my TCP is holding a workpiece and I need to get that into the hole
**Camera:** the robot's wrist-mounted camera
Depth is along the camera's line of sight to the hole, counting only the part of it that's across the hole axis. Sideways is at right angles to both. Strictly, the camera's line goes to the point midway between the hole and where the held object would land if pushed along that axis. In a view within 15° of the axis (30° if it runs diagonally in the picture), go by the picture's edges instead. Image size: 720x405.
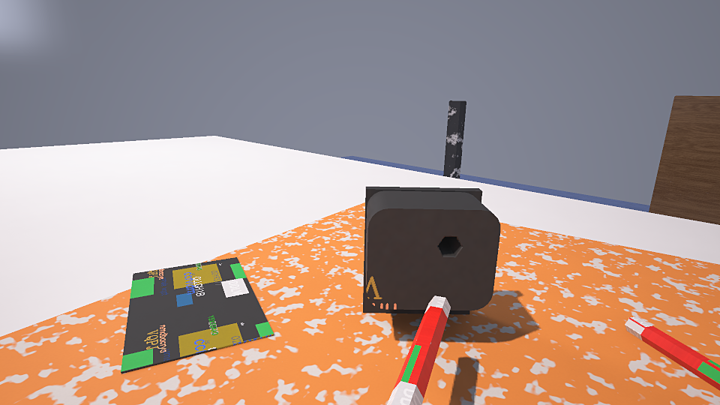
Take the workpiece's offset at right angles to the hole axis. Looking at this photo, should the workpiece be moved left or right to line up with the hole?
It should be moved right.
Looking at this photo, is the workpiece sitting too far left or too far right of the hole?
It's sitting too far left.
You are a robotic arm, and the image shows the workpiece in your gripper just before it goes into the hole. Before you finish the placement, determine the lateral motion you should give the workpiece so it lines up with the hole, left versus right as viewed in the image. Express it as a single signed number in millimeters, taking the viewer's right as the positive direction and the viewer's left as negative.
+11.8 mm
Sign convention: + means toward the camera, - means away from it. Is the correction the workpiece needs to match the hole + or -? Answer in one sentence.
The correction is +.
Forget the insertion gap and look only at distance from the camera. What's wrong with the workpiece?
Too far from the camera.
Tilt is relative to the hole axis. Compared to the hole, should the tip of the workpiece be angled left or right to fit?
Left.
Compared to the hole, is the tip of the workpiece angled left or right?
Right.
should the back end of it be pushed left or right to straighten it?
right
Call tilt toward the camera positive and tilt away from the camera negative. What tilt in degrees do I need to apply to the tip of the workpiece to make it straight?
+10°
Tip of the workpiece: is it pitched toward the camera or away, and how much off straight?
Away, 10°
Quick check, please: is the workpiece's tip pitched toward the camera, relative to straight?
No
